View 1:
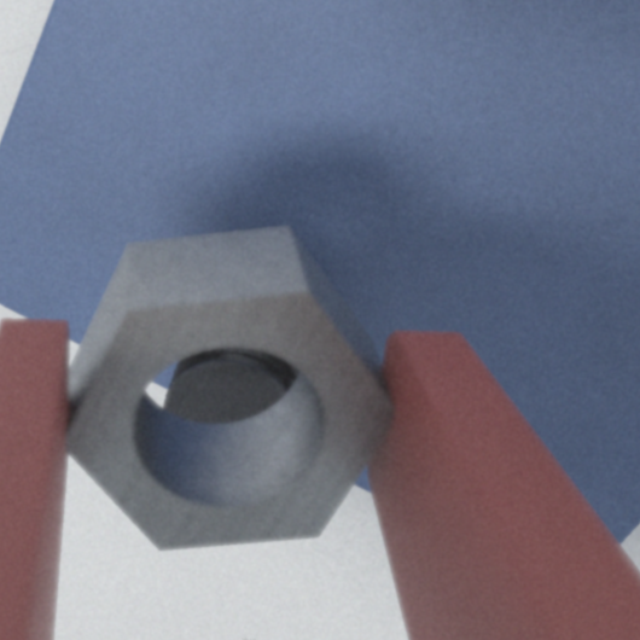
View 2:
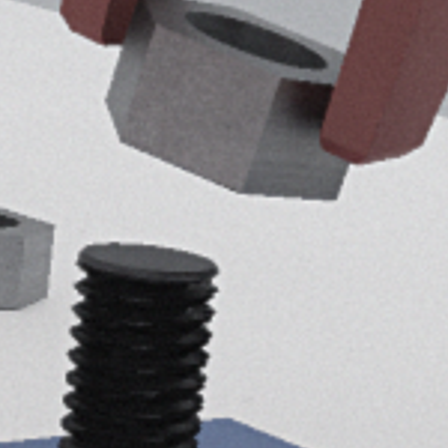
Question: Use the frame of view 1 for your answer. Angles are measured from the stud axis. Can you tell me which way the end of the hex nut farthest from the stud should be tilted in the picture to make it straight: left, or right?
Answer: Left

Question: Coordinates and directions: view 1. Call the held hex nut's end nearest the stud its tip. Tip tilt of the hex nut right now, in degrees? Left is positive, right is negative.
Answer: +13°

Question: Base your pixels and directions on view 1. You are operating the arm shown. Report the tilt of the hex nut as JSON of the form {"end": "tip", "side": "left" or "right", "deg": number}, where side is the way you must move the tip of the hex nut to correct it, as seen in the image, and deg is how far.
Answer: {"end": "tip", "side": "right", "deg": 13}

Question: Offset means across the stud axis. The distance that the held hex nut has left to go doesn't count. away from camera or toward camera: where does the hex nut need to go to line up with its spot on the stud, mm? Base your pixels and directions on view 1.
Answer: away from camera, 14.2 mm
